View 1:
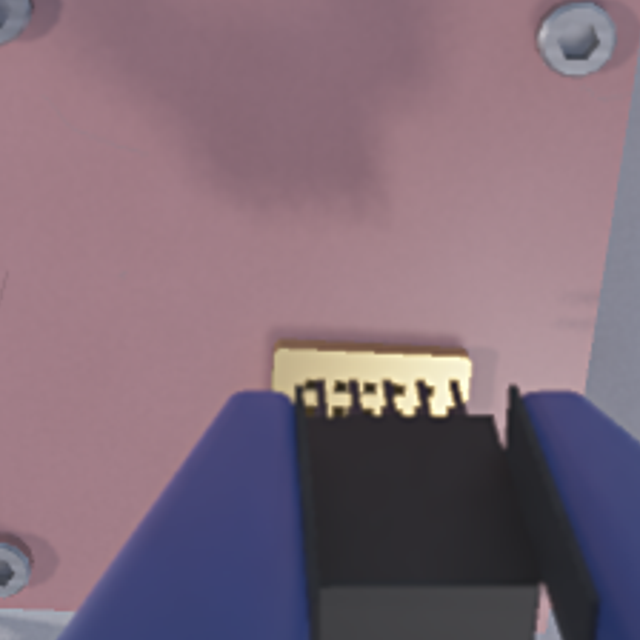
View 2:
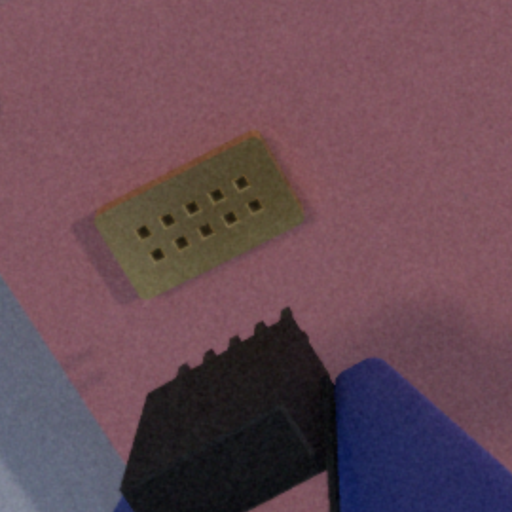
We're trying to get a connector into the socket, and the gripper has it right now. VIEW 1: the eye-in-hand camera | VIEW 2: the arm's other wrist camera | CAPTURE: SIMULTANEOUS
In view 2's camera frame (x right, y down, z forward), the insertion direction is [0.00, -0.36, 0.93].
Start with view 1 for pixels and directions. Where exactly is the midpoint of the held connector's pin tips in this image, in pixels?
(385, 396)

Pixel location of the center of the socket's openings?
(368, 401)

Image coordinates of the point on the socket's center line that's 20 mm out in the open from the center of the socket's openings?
(391, 540)

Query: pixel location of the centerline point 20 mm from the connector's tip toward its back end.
(418, 581)

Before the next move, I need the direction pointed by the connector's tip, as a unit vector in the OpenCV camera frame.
[-0.01, -0.42, 0.91]

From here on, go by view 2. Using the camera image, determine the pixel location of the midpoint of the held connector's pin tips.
(243, 352)

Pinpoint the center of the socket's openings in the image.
(199, 219)

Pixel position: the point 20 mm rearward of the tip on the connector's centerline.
(225, 460)

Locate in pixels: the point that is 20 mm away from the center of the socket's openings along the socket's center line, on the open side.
(189, 317)

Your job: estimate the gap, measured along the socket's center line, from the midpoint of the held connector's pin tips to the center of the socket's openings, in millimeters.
12.9 mm

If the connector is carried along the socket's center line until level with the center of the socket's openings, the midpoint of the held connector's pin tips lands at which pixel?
(245, 287)

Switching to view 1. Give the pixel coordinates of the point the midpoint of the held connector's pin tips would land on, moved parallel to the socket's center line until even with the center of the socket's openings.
(371, 320)

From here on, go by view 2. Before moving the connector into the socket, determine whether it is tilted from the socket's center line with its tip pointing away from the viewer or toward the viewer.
away

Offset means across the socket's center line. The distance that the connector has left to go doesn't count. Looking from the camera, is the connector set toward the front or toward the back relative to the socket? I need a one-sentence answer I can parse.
It is set toward the back.

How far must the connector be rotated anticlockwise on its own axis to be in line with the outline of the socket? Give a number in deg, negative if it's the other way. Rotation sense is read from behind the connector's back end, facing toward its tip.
-3

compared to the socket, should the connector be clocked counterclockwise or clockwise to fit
clockwise

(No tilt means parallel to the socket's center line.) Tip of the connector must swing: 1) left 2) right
1

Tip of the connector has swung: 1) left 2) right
2
